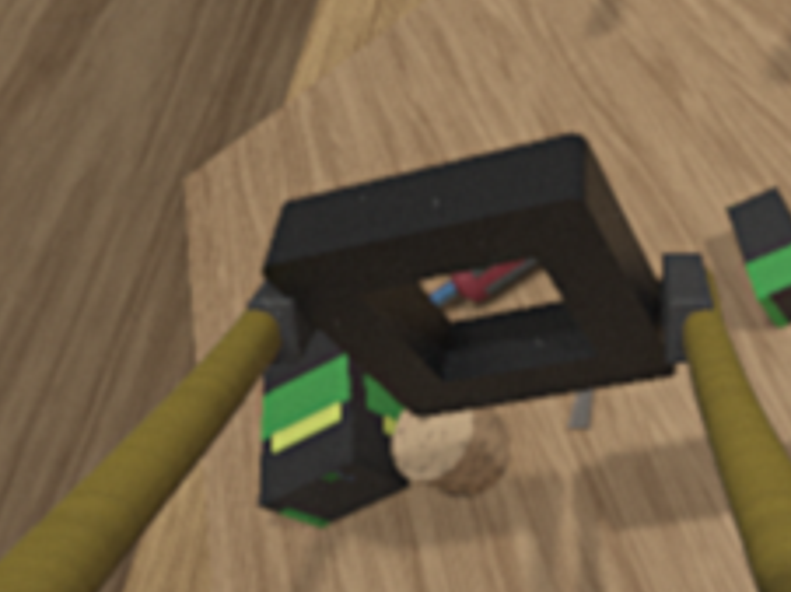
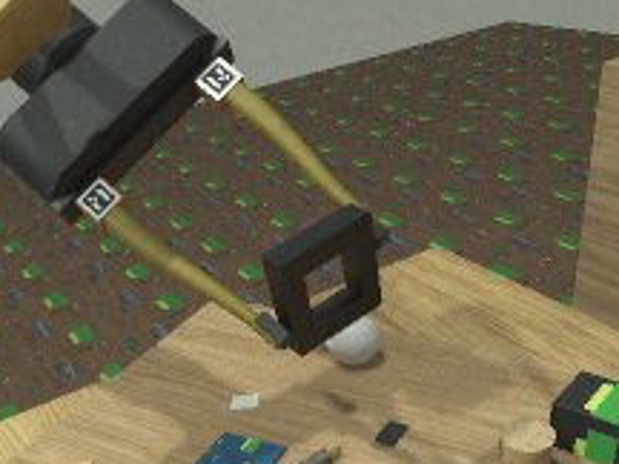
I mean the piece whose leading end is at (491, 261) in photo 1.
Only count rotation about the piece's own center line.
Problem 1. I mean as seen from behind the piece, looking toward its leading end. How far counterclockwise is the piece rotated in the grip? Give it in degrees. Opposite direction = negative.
19
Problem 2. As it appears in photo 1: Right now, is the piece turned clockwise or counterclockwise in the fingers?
counterclockwise
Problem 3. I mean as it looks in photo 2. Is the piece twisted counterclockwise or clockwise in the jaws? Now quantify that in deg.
clockwise, 19°
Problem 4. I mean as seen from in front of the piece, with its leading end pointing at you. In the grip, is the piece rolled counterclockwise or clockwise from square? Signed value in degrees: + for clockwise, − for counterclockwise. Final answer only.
19
